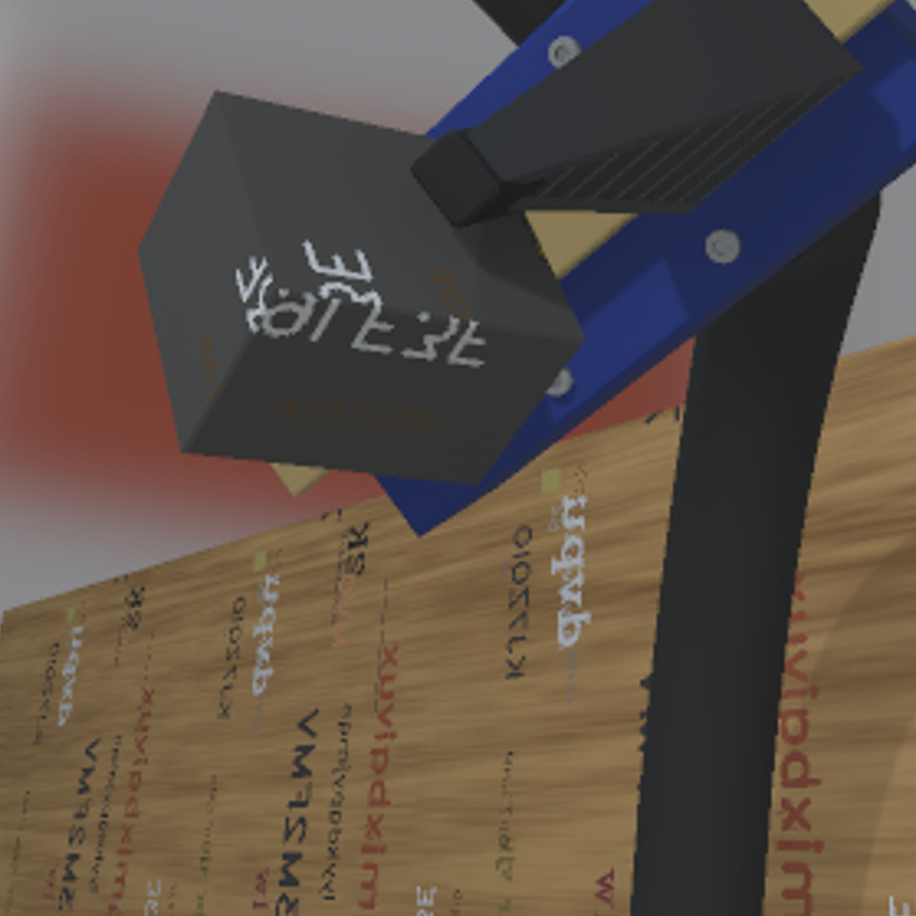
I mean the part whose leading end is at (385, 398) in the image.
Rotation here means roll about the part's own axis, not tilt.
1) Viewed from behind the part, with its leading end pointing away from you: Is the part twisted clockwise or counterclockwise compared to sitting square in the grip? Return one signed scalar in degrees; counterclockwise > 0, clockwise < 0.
-16

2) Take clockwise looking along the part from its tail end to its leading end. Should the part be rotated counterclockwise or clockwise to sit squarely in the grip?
Counterclockwise
